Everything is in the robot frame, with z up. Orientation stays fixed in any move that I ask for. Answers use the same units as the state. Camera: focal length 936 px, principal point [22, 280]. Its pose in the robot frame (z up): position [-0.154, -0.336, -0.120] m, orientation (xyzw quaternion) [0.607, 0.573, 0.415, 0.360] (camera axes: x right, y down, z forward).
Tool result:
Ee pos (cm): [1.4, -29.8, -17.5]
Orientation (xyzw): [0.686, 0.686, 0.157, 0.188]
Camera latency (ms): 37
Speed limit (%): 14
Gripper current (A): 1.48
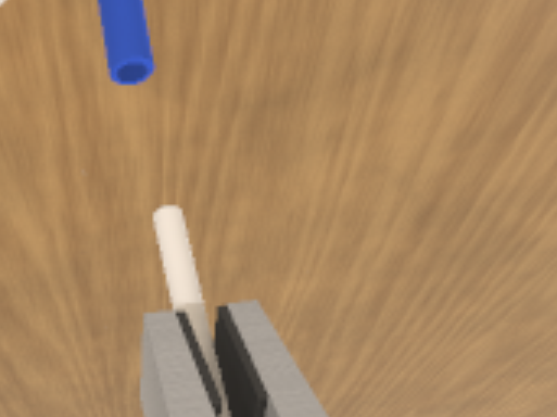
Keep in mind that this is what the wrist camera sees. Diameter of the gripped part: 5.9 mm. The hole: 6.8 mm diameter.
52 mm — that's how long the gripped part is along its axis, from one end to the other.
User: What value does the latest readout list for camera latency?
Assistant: 37 ms
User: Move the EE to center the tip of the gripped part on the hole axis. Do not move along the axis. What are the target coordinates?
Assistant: [1.3, -30.0, -17.5]
